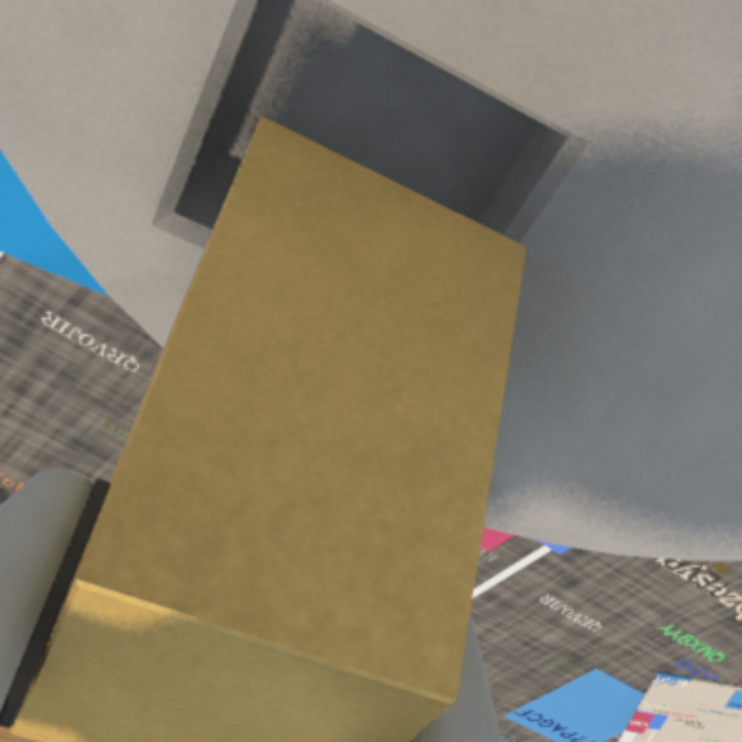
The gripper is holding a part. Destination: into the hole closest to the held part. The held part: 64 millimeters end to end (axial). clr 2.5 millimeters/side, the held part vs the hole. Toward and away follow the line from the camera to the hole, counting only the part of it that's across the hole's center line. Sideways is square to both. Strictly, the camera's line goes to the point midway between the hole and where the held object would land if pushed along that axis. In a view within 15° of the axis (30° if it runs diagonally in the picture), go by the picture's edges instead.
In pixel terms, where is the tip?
x=349, y=272
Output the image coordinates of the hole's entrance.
x=361, y=185
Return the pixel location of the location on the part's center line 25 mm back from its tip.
x=308, y=416
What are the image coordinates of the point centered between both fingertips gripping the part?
x=267, y=554
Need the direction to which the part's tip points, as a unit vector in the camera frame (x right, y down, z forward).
[0.05, -0.79, 0.60]
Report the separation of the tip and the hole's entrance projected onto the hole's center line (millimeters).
8.5
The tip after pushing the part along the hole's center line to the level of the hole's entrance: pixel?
x=360, y=231
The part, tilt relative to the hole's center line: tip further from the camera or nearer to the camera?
Nearer
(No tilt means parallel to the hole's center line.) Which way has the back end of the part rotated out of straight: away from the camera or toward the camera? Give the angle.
Away from the camera, 2°
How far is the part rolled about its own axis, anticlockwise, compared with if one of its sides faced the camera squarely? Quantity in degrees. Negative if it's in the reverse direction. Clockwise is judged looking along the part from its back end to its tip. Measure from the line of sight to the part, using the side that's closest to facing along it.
-10
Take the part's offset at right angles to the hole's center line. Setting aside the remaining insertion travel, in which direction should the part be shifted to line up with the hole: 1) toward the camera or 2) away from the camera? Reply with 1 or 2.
1
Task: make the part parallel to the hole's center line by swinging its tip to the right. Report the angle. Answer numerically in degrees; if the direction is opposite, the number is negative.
-1
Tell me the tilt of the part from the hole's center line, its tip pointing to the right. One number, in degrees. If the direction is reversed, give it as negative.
1
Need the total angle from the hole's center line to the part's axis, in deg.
2
